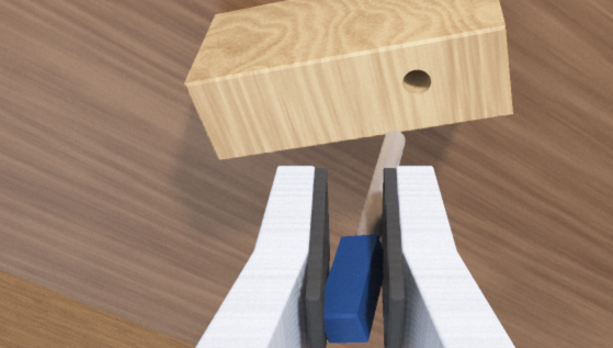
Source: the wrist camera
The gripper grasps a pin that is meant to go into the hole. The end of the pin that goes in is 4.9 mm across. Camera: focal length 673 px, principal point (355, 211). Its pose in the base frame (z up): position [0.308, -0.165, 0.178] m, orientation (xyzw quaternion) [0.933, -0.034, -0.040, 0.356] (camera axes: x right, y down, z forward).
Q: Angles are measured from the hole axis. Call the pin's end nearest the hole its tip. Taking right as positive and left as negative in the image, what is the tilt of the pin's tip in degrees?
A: 8.7°

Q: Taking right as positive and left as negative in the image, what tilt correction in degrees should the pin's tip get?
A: -8.7°

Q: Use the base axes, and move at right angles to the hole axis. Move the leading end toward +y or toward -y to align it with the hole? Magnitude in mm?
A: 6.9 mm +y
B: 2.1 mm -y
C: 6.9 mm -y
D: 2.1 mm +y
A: A

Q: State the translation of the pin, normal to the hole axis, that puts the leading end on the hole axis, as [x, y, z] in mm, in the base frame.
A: [5.4, 6.9, 0.0]

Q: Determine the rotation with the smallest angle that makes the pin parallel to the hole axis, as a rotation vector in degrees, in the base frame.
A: [1, 9, 0]

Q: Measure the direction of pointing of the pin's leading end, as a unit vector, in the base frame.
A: [0.15, -0.02, -0.99]

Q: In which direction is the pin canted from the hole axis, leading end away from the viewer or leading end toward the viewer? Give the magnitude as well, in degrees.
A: Away, 0.9°

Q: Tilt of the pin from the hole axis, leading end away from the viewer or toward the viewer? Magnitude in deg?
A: Away, 0.9°

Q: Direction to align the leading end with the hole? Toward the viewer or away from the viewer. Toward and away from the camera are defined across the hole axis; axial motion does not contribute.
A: Toward

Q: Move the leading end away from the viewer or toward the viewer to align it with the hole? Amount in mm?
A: Toward, 7.0 mm

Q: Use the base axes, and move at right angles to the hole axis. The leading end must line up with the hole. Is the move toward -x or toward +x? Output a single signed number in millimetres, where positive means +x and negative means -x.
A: 5.4
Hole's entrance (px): (416, 82)
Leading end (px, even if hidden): (395, 137)
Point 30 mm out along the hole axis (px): (419, 159)
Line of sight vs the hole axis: 31.0°
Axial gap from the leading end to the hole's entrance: 12.5 mm
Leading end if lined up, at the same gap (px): (417, 111)
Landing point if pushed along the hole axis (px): (395, 108)
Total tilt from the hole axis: 8.8°
